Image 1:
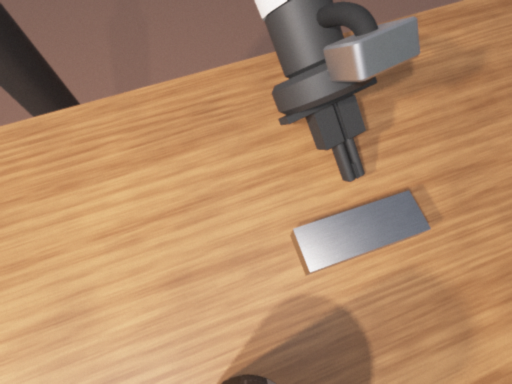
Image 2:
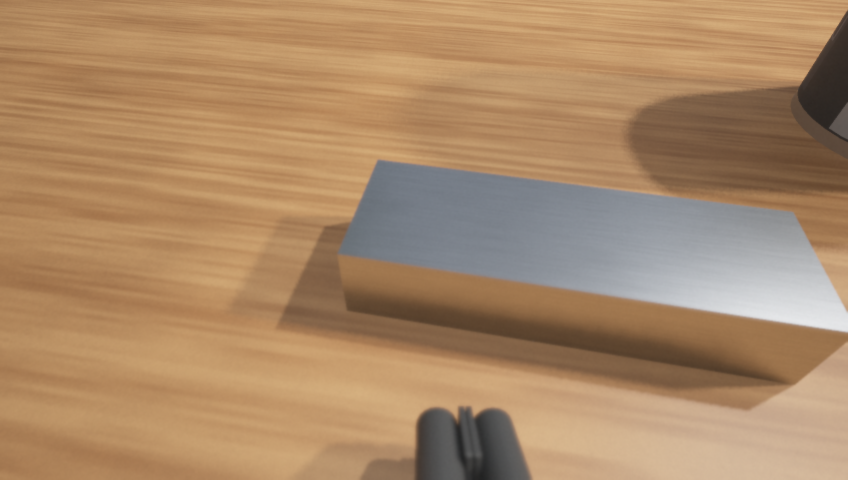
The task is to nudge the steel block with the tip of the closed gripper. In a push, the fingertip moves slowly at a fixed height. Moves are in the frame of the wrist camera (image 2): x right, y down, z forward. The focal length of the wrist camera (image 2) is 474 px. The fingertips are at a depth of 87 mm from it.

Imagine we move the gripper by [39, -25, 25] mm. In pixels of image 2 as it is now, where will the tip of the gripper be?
[620, 291]

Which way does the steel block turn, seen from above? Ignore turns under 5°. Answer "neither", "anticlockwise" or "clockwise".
anticlockwise
